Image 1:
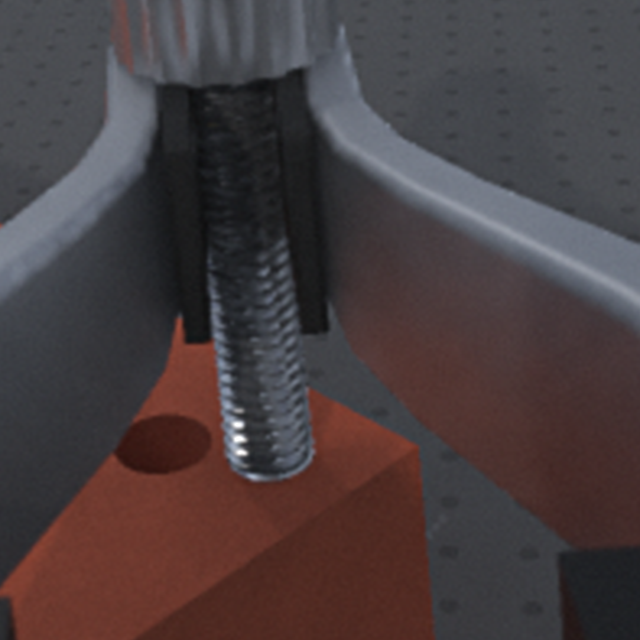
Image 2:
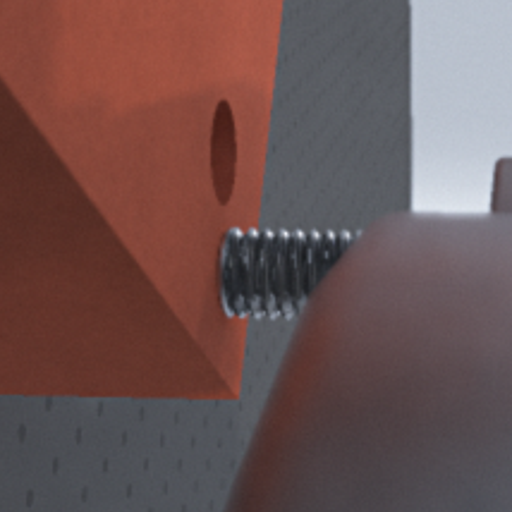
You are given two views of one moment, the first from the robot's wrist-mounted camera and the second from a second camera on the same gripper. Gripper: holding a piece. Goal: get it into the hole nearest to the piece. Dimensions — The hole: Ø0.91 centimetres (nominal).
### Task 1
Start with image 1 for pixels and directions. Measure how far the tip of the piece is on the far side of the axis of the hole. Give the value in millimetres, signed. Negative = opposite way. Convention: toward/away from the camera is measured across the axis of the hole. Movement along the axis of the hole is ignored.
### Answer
-4.0
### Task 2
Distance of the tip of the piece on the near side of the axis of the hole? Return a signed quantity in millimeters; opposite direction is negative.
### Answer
+4.0
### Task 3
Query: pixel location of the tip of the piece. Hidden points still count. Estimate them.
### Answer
(270, 457)
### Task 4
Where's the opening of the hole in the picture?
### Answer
(162, 443)
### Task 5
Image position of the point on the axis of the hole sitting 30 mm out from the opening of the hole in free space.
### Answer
(126, 143)
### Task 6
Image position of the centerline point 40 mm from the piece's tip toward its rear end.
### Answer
(226, 41)
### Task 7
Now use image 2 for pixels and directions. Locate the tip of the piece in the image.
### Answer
(226, 272)
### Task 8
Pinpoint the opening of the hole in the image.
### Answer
(224, 152)
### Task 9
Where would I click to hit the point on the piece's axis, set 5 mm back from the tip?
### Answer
(284, 274)
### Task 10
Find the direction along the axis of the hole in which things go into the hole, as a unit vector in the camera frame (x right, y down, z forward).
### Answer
[-1.00, -0.02, -0.01]
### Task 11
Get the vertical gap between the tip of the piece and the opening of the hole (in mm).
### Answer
0.2 mm
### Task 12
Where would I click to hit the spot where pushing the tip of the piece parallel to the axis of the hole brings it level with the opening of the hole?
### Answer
(224, 272)
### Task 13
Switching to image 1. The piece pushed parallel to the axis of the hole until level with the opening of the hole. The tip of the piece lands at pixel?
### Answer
(270, 459)
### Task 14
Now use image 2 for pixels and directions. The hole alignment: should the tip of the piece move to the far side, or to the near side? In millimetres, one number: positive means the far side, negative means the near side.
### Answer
-0.8
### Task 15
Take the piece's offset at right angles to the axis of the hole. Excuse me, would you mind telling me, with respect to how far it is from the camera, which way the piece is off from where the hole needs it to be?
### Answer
Too far from the camera
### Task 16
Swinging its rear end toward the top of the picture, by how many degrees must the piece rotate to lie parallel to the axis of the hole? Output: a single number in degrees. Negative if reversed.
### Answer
0
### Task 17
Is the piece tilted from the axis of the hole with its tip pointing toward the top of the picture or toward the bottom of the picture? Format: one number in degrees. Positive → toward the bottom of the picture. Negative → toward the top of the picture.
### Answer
0
